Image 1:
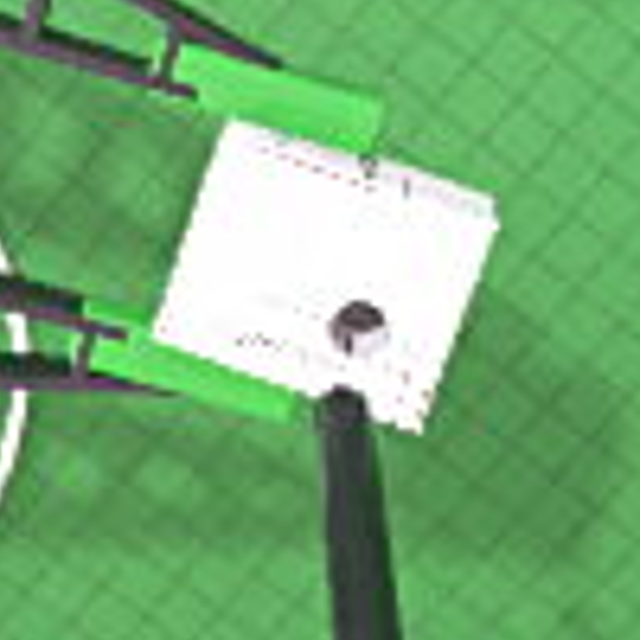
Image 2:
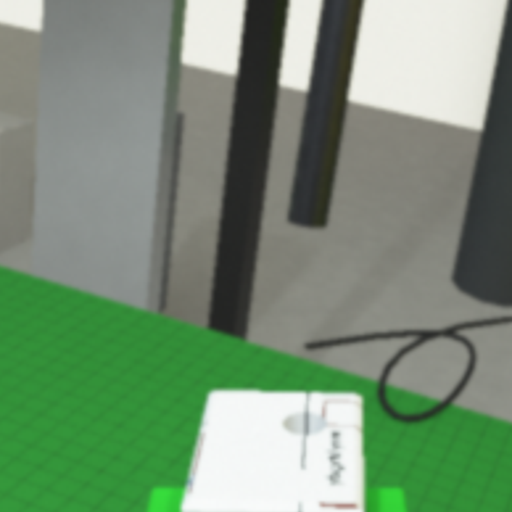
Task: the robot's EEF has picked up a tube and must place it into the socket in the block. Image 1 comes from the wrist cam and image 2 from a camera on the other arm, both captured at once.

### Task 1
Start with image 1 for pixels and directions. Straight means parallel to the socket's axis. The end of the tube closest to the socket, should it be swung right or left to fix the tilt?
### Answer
It should be swung right.

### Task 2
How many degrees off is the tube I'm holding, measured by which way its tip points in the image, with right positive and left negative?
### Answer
-5°

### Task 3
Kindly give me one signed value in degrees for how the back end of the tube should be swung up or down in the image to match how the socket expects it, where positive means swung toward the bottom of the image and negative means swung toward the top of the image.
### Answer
-11°

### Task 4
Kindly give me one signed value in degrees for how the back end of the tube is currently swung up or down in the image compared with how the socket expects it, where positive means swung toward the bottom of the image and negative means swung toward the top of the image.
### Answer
+11°
